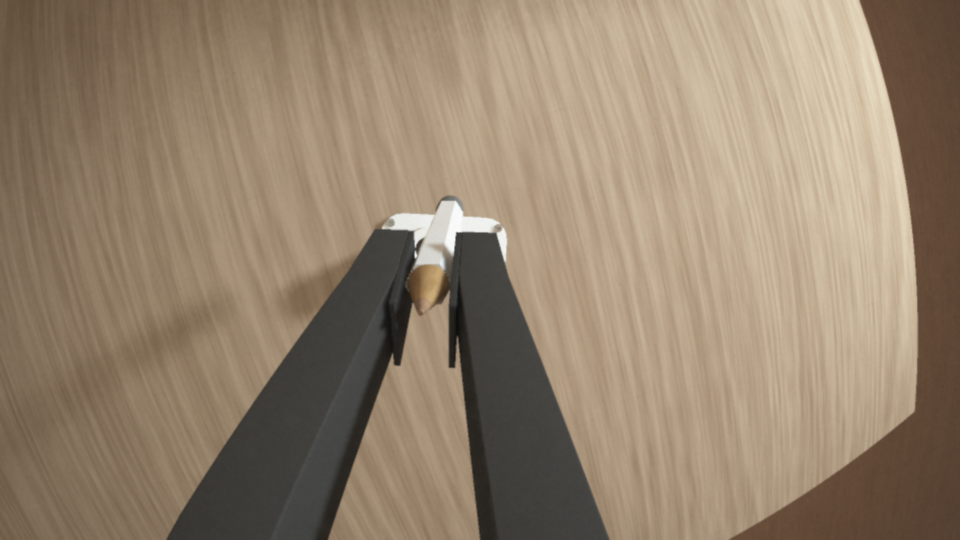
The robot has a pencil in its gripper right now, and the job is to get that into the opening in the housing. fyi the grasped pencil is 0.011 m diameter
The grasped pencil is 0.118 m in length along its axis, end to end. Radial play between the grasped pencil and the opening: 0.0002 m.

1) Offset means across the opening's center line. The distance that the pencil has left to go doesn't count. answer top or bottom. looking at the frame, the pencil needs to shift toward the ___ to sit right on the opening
bottom
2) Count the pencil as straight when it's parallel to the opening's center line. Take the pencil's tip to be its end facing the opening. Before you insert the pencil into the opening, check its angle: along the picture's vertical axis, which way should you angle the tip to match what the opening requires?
Down
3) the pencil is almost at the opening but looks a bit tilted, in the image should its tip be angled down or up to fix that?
its tip should be angled down.
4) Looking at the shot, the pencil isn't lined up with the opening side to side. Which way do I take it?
Left
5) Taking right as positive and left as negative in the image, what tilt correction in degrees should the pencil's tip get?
-8°
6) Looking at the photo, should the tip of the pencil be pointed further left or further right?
It should be pointed further left.
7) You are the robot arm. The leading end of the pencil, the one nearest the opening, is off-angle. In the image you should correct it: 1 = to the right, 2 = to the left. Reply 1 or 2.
2
